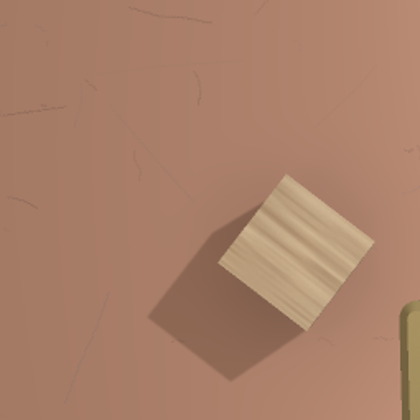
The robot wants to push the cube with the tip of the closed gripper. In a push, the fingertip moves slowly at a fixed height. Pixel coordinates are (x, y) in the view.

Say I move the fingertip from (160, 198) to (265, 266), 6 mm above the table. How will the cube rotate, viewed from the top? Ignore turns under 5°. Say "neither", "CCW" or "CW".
CCW
